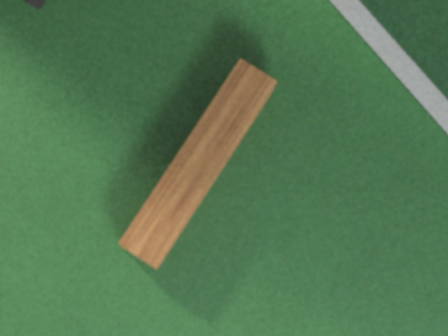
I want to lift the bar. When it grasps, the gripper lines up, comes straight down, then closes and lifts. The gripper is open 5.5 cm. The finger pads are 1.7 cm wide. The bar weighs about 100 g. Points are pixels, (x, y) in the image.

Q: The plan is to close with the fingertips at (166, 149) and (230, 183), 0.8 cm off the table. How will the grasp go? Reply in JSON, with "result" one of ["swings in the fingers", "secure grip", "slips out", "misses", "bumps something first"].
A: {"result": "secure grip"}
